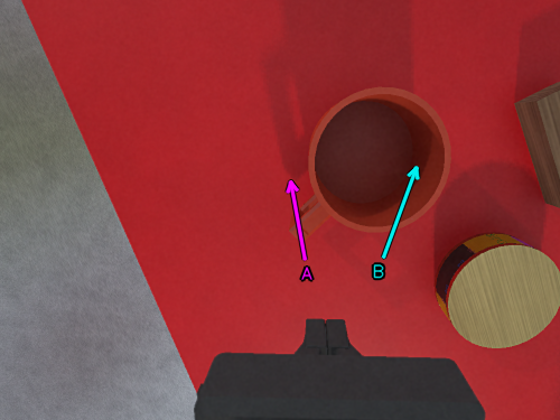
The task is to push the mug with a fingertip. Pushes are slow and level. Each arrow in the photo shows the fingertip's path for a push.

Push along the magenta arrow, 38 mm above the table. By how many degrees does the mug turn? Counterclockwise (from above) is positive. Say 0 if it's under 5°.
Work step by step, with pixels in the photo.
The push goes from [304, 258] to [290, 182].
In the photo, it goes mostly up.
The center of mass is at [361, 163].
The push's line passes left of the center of mass.
Pushing up, left of the center of mass, turns it clockwise.
Answer: -31
